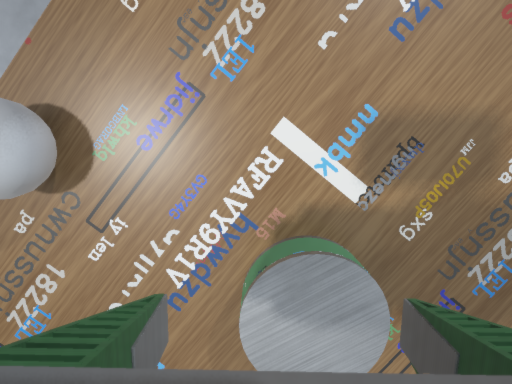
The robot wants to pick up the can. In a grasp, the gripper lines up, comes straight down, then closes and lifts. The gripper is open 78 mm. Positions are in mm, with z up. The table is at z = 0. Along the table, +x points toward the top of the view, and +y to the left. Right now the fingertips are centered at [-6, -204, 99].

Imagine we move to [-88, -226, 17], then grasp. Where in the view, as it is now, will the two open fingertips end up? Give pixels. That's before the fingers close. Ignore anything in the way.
[245, 364] and [367, 366]

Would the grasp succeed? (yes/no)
no
